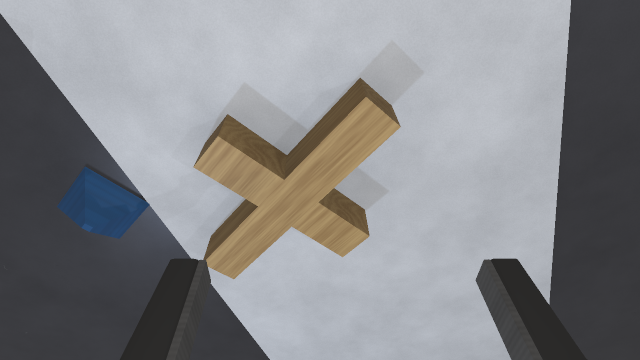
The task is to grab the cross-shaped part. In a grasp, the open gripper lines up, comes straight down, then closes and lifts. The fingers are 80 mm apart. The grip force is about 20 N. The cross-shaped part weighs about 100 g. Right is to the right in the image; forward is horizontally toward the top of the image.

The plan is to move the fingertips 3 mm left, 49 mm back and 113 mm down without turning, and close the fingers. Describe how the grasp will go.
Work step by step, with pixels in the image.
Open fingertips: [260, 180] and [387, 181]
Their height above the table: 11 mm
Way in: a finger hits the cross-shaped part at [255, 201].
Answer: A finger hits the cross-shaped part on the way in.

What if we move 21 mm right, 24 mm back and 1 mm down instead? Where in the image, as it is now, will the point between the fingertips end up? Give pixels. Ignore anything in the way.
[404, 314]

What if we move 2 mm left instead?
[338, 269]

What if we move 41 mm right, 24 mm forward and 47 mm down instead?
[450, 123]

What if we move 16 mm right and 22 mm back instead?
[390, 314]

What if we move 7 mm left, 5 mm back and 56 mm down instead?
[319, 175]

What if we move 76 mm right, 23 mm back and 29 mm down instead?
[528, 247]

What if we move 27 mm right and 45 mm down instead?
[404, 180]

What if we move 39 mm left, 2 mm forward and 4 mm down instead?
[214, 258]
